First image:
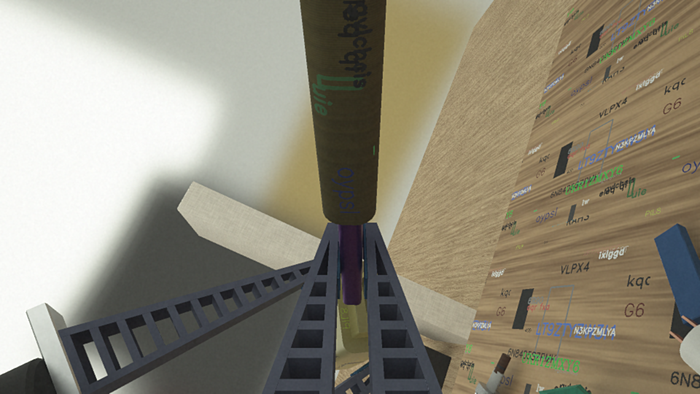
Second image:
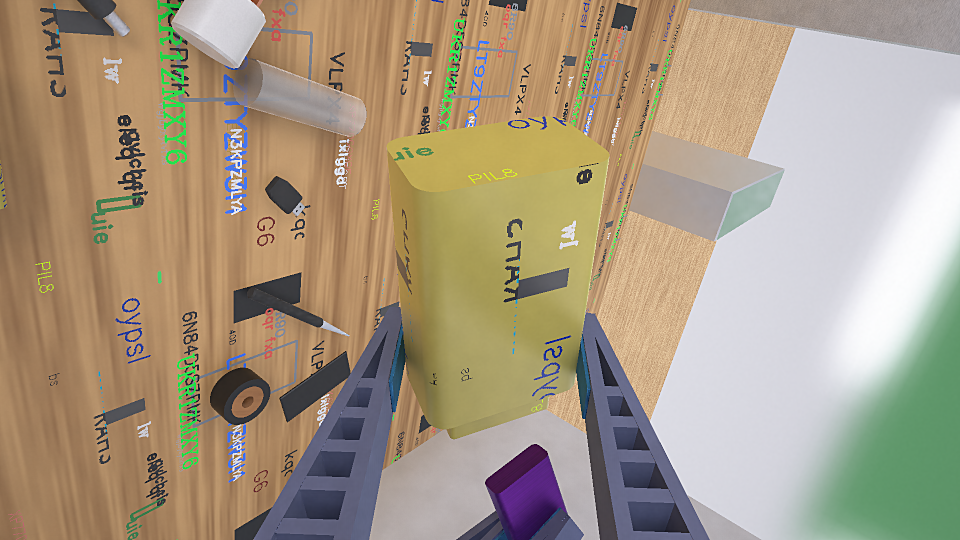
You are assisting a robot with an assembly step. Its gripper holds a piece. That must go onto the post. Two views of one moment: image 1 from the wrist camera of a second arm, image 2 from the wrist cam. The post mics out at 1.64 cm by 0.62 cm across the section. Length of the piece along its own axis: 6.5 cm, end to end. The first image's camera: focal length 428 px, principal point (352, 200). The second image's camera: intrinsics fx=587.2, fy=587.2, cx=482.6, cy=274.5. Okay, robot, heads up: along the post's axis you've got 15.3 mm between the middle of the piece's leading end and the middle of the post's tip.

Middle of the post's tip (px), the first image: (353, 282)
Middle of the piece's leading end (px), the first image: (372, 297)
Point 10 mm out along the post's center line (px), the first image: (353, 295)
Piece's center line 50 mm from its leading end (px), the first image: (338, 326)
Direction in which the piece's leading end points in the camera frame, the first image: [0.28, -0.46, -0.84]
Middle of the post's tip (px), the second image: (516, 467)
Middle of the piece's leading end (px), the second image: (489, 402)
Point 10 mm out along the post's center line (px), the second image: (505, 437)
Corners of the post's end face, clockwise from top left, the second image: (482, 482), (534, 442), (550, 453), (497, 495)
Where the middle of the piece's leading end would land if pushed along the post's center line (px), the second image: (506, 449)
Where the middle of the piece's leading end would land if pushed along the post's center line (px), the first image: (373, 278)

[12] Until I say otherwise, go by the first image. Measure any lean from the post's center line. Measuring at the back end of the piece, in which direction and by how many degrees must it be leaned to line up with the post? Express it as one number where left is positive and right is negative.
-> -17.5°

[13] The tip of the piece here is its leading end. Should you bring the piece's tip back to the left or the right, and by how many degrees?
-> The left, 17.5°

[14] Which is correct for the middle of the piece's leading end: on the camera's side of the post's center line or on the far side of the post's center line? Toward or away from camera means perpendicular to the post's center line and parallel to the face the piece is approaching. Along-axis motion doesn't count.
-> Far side

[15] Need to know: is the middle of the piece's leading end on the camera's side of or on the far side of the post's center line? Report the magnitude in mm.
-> Far side, 1.9 mm

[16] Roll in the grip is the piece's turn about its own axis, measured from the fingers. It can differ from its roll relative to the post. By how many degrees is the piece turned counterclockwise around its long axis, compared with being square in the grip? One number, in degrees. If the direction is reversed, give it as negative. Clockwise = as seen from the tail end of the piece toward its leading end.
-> 24.7

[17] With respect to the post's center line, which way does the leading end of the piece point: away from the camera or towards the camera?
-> Towards

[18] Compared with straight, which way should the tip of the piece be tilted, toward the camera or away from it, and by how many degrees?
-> Away from the camera, 9.5°

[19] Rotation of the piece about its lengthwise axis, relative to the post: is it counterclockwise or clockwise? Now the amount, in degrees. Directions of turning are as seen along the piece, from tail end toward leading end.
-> Clockwise, 12.7 deg
